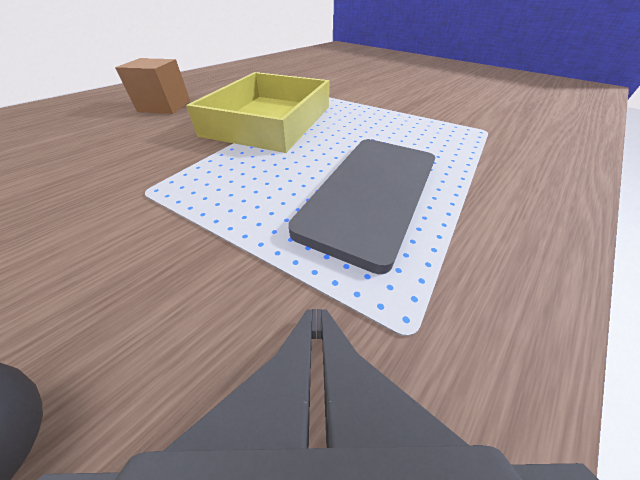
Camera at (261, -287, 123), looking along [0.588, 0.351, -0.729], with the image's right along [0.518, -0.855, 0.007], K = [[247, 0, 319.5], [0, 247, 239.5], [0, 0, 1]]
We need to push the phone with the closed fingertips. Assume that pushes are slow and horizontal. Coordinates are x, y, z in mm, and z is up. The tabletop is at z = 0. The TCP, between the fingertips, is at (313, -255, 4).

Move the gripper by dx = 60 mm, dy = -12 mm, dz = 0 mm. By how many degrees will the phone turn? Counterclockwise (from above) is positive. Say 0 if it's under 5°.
7
